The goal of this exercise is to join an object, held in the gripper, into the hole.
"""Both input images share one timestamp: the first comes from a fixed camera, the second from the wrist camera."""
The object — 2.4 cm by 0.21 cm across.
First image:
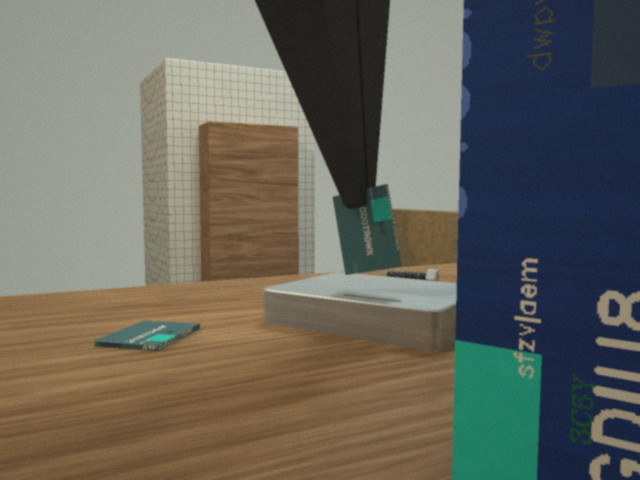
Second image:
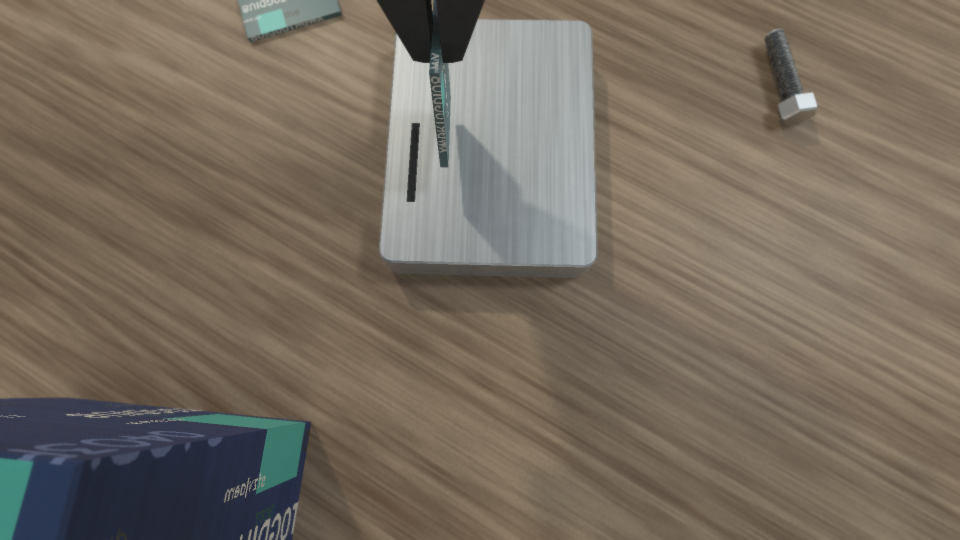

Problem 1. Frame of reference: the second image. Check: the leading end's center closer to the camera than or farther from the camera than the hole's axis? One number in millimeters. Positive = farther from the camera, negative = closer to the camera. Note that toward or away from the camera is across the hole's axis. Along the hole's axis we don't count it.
2.1
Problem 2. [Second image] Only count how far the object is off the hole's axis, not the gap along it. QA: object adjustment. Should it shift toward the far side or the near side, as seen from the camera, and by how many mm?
Near side, 2.1 mm
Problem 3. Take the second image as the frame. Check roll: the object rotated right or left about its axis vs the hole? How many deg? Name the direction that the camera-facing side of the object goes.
2° right
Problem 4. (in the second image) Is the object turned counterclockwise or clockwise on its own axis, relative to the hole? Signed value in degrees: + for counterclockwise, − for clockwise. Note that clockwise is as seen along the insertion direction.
2
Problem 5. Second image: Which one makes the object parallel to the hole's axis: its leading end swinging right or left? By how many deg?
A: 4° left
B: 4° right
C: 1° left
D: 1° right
B
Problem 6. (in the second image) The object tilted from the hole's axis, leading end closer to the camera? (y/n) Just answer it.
Yes
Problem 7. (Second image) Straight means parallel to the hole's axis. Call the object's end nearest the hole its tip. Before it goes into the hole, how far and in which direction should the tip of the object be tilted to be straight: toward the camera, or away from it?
11° away from the camera
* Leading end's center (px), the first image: (372, 271)
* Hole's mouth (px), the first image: (371, 298)
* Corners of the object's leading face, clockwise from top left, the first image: (345, 275), (347, 274), (401, 266), (399, 267)
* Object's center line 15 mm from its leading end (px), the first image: (366, 233)
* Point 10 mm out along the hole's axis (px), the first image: (372, 271)
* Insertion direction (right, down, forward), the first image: [0.00, 1.00, 0.09]
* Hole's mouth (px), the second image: (413, 161)
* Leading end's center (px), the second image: (445, 131)
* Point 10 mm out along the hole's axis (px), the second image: (407, 145)
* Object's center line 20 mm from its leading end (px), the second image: (440, 74)
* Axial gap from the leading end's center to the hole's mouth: 8.6 mm
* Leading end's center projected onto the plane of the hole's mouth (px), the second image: (448, 146)
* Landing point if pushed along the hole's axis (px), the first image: (372, 292)
